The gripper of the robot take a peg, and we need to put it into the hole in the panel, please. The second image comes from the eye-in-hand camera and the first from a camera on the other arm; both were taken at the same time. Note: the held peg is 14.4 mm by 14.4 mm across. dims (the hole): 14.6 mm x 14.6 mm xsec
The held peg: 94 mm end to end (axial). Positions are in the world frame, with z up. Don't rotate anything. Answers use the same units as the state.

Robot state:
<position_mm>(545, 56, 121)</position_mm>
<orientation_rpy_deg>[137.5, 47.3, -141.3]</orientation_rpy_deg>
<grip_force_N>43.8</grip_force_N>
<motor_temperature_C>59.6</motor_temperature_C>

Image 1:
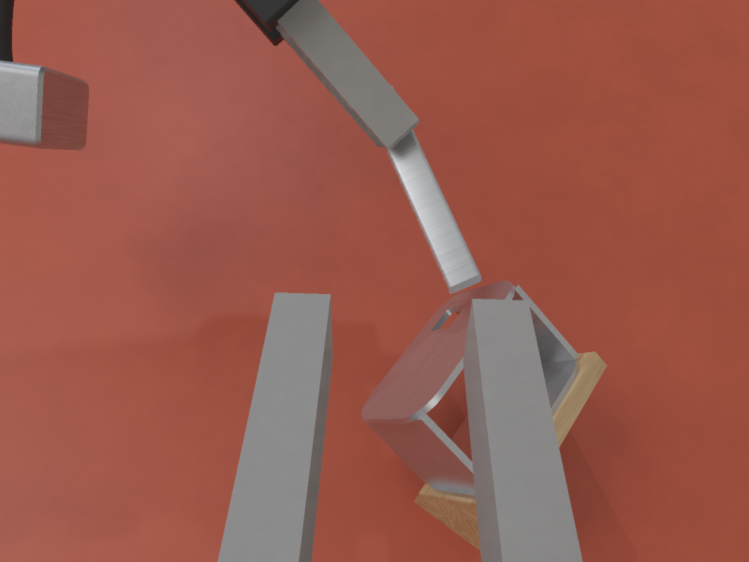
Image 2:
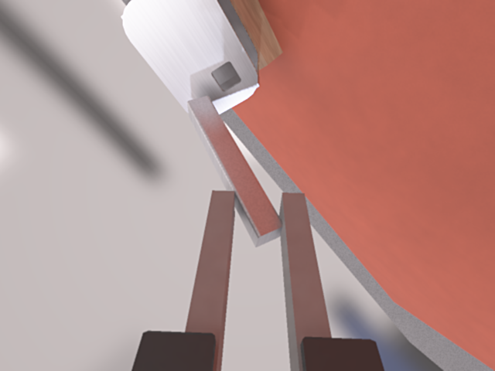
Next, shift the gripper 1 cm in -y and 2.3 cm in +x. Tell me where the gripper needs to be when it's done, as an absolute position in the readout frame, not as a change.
(568, 46, 121)
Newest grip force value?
43.8 N
